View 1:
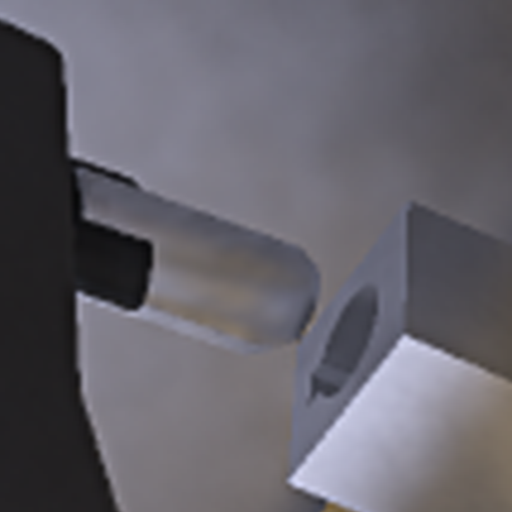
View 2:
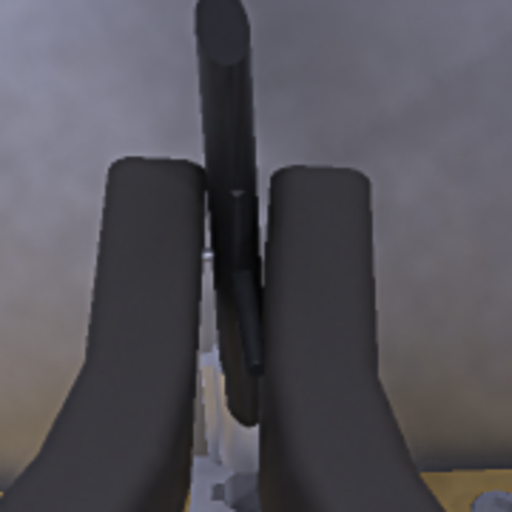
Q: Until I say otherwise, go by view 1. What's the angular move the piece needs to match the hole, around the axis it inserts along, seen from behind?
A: 8 degrees clockwise
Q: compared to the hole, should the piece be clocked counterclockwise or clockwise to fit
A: clockwise
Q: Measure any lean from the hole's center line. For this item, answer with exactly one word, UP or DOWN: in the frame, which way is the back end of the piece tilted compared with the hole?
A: DOWN
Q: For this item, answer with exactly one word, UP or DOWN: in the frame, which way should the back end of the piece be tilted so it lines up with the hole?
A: UP
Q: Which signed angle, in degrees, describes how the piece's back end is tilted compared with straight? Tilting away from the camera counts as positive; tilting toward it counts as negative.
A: -9°
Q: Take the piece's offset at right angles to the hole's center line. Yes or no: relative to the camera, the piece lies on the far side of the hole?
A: Yes
